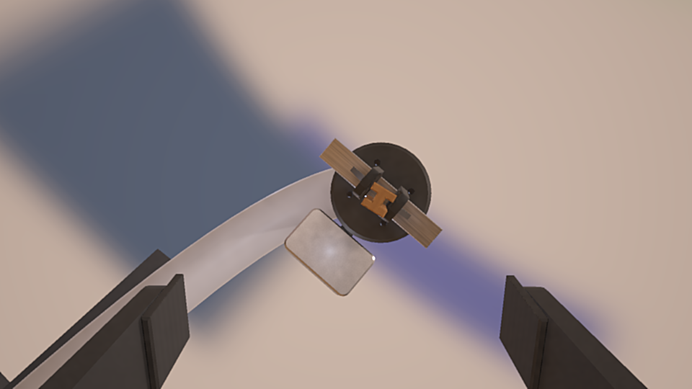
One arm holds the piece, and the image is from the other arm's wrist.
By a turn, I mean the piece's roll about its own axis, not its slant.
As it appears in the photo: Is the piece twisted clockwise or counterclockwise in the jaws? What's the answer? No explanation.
Counterclockwise
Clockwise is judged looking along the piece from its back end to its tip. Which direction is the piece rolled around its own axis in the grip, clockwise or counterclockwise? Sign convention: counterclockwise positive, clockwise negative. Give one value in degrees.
-9
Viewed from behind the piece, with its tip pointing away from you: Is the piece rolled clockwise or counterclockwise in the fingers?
Clockwise
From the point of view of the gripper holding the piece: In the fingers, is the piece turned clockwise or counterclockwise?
Clockwise
